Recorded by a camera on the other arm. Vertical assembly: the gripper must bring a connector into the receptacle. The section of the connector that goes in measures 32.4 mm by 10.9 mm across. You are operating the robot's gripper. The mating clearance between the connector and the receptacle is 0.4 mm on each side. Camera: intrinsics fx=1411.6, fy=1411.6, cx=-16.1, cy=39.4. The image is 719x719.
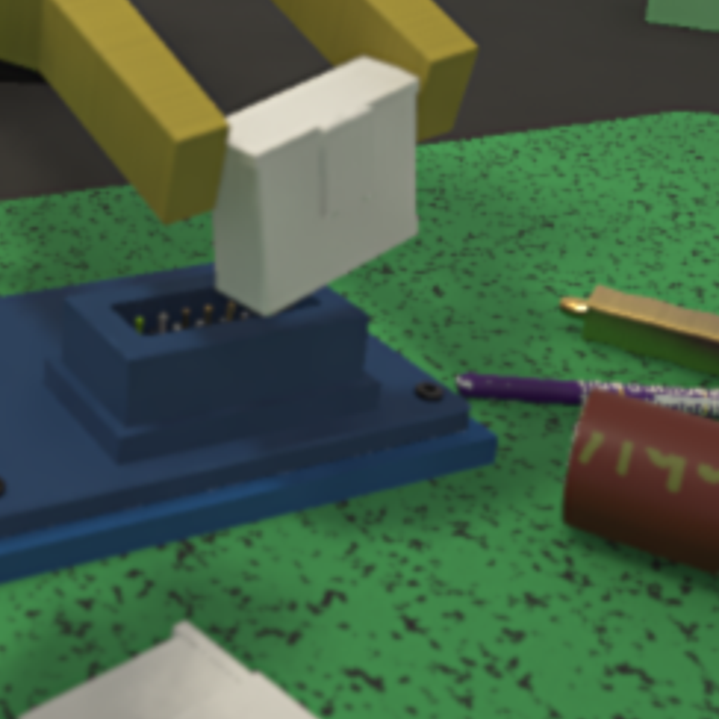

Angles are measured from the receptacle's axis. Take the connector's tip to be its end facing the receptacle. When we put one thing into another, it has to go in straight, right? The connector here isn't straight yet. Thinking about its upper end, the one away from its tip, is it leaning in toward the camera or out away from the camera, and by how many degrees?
In toward the camera, 8.2 degrees.

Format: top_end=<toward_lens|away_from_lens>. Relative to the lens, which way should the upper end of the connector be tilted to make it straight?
top_end=away_from_lens

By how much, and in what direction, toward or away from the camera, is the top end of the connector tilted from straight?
8.2° toward the camera

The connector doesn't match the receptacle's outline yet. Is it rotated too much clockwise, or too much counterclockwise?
It's rotated too much counterclockwise.

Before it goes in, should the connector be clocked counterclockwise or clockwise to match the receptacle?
clockwise

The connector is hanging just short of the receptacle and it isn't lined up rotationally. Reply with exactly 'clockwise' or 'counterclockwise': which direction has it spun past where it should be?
counterclockwise

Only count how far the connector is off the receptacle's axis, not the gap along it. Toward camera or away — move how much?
4.4 mm away from the camera.

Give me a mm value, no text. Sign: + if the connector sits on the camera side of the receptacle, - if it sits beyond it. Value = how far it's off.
4.4

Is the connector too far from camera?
No

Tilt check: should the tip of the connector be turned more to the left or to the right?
left

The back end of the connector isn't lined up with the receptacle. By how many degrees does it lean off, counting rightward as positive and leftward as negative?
-6.9°

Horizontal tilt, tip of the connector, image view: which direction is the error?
Right

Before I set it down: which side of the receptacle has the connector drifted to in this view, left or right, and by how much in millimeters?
Right, 14.7 millimeters

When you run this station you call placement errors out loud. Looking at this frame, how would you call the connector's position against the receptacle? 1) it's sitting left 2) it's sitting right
2

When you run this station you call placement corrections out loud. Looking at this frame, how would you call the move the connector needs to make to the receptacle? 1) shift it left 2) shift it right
1

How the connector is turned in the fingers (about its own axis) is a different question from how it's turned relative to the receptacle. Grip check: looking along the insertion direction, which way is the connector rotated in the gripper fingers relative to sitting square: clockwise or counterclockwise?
Counterclockwise

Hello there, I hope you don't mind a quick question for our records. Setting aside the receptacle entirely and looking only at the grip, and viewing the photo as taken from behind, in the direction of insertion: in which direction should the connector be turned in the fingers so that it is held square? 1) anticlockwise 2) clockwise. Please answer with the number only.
2
